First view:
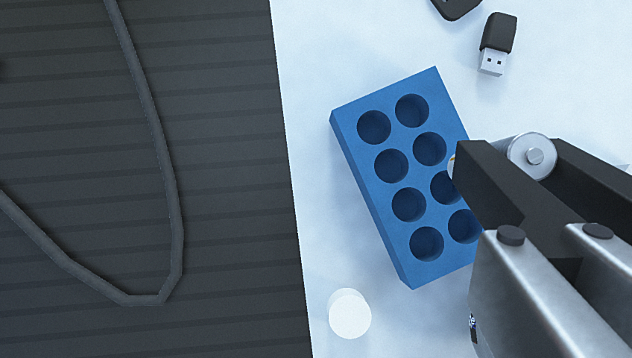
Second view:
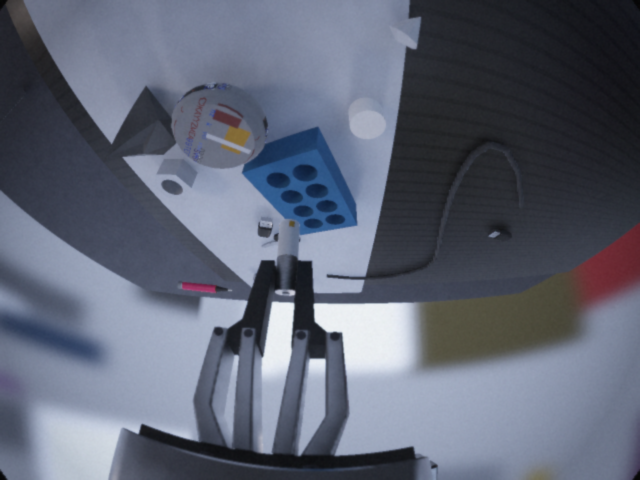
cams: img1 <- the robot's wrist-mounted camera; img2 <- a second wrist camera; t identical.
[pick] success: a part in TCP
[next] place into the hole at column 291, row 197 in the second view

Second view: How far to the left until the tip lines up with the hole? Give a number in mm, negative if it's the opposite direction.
+1
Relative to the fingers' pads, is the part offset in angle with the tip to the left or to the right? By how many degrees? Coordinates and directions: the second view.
0°
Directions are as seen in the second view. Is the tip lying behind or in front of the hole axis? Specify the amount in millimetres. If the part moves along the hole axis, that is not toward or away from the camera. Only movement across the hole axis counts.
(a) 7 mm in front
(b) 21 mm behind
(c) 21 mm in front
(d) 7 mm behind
d
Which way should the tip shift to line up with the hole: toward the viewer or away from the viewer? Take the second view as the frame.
toward
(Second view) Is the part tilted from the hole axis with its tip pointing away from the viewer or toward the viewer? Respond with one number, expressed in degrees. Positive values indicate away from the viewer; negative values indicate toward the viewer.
+1
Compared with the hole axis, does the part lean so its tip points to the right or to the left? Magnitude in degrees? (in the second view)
left, 2°
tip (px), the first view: (464, 168)
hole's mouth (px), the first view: (447, 187)
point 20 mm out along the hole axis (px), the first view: (465, 186)
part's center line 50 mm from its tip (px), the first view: (532, 156)
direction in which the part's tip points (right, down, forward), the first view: [0.01, 0.04, 1.00]
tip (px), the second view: (289, 223)
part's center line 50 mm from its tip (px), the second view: (285, 292)
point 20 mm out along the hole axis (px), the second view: (289, 220)
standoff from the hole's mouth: 18 mm
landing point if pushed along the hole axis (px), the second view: (292, 203)
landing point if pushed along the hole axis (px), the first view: (447, 171)
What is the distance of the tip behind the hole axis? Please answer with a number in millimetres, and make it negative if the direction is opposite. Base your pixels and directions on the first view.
+1
